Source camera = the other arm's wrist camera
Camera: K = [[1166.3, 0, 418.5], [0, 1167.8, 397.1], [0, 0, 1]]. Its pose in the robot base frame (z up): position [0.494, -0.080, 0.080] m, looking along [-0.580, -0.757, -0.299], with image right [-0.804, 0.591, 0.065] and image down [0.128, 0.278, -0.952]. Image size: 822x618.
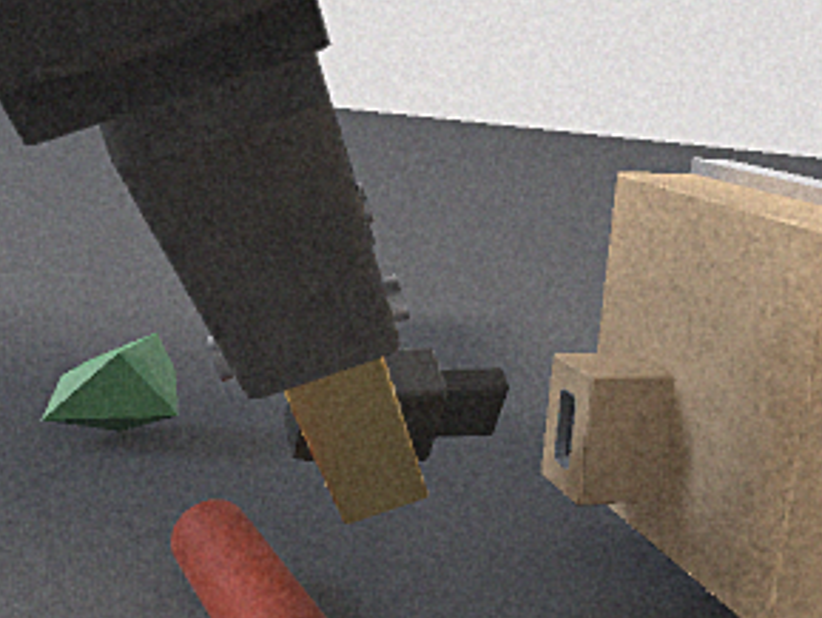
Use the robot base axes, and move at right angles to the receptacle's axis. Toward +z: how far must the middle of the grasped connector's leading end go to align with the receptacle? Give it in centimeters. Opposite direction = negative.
-0.44
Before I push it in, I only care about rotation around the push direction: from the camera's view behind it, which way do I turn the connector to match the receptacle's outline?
Counterclockwise
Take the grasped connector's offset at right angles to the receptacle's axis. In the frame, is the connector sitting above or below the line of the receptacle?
Above
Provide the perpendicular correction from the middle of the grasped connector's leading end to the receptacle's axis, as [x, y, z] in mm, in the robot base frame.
[0.2, 0.6, -4.4]
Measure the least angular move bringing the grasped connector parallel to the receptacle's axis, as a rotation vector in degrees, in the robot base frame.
[0, 0, 1]
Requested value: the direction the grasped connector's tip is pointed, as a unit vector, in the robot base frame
[-0.95, 0.33, 0.01]
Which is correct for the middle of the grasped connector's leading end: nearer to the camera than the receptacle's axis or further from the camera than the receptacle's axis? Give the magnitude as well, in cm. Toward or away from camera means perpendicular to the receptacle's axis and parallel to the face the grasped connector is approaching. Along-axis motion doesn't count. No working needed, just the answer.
nearer, 0.09 cm
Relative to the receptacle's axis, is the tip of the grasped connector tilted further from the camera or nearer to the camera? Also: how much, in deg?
nearer, 1°
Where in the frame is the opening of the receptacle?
(565, 428)
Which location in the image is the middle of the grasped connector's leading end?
(497, 401)
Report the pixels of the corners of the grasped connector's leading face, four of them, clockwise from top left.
(502, 365), (510, 387), (493, 436), (485, 415)
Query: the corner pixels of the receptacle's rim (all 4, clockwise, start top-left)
(562, 388), (575, 398), (568, 468), (554, 457)
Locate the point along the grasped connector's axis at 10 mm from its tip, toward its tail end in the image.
(431, 404)
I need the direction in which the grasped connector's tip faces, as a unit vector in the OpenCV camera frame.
[0.95, -0.04, 0.30]
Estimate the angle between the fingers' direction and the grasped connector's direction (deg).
67°
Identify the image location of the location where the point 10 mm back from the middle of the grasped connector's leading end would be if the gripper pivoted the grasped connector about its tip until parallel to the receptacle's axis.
(431, 404)
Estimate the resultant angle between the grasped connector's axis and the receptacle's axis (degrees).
1°
